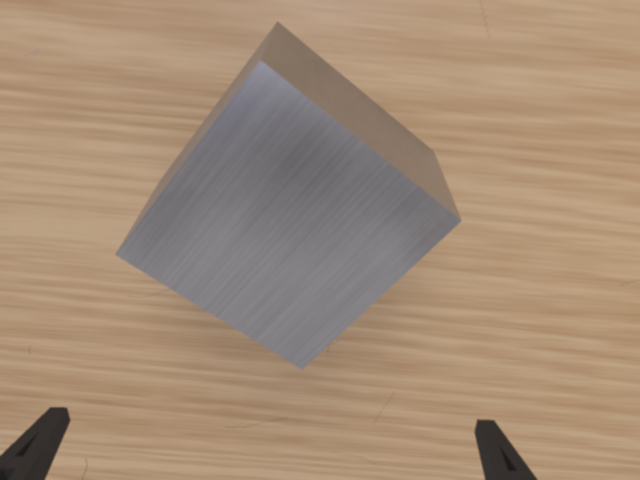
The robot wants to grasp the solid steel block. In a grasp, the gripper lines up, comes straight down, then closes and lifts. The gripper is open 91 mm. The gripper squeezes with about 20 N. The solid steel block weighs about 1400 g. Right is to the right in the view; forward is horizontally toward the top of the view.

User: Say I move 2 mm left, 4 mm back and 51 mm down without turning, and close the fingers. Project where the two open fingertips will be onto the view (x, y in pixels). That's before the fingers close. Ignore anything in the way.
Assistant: (131, 294) and (431, 302)

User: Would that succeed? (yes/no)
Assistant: no

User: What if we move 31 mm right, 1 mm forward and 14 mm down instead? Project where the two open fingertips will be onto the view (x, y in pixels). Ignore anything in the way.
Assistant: (216, 369) and (593, 379)

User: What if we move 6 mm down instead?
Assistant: (78, 394) and (470, 406)
